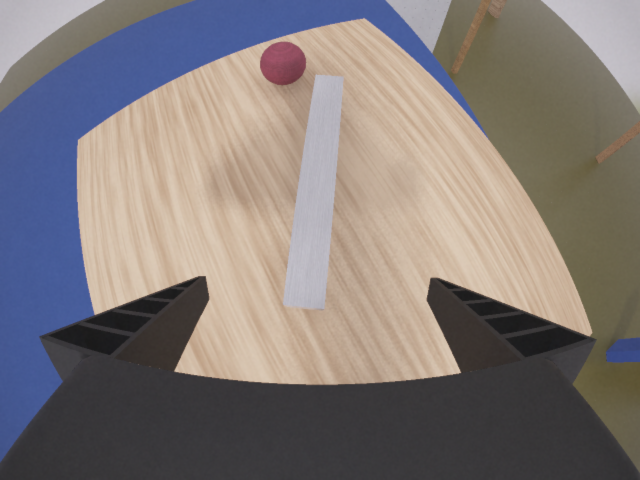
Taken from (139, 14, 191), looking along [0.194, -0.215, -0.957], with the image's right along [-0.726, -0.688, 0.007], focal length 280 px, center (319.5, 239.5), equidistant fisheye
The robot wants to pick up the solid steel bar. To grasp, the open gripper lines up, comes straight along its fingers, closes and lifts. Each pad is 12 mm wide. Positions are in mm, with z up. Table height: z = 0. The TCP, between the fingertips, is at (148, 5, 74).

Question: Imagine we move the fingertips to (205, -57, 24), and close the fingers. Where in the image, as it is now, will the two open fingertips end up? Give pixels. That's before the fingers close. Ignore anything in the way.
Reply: (249, 175) and (389, 176)

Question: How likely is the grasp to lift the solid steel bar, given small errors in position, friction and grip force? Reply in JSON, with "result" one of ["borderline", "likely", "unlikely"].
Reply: {"result": "borderline"}
